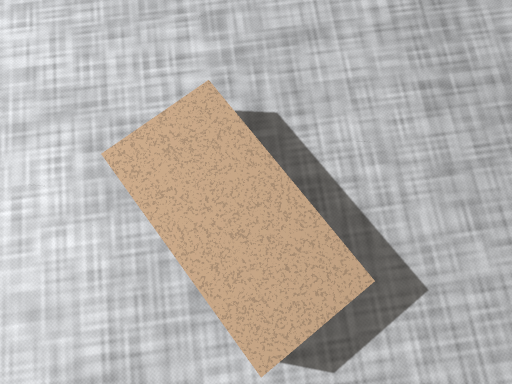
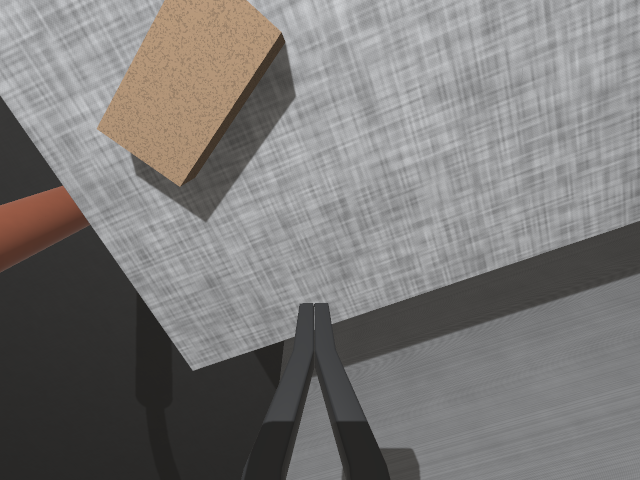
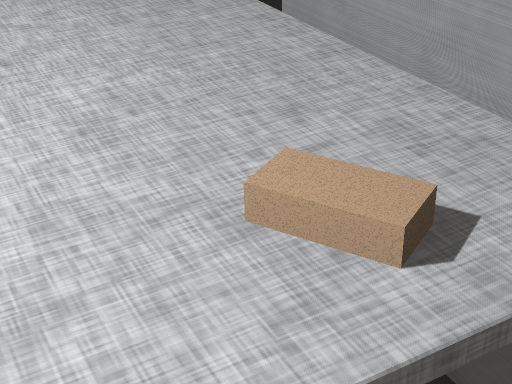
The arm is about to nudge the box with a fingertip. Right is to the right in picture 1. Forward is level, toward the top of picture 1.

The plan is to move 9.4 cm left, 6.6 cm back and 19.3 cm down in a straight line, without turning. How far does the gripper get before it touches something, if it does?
About 18.1 cm
